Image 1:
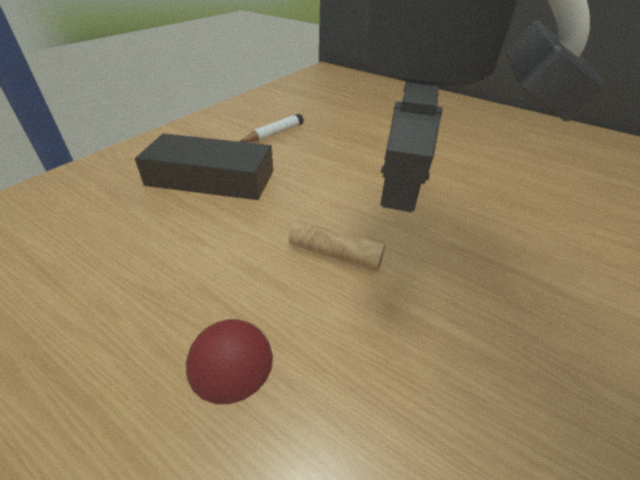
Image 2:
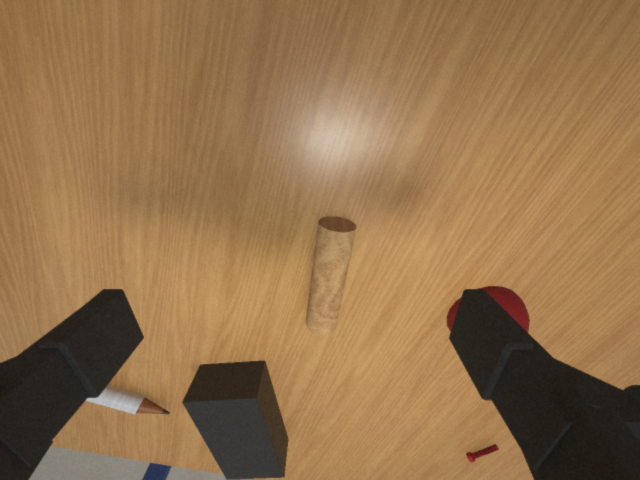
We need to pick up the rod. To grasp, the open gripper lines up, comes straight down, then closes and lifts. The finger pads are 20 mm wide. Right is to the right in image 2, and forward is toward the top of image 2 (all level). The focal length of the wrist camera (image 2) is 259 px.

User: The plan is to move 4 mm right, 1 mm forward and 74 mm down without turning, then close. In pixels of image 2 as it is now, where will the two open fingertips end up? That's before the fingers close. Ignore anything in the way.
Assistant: [222, 224] and [405, 224]

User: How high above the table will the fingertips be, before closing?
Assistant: 24 mm

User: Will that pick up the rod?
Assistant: No
